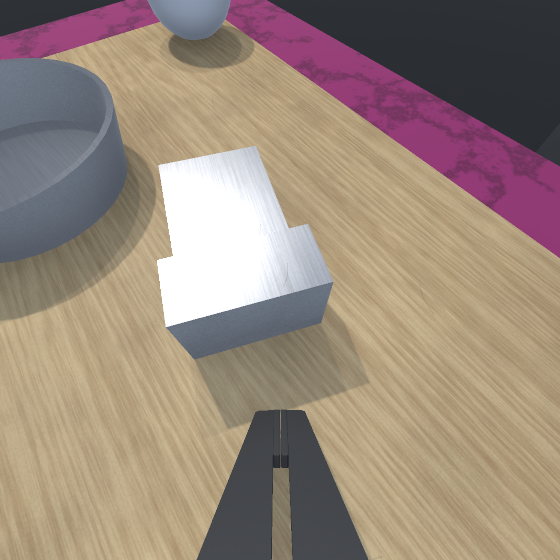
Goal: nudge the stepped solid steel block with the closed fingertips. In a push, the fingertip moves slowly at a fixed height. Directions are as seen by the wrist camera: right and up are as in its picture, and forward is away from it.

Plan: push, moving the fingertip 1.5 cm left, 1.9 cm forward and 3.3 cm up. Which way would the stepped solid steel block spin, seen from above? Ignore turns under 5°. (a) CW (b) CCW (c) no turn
c

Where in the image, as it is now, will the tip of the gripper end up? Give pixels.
[245, 321]
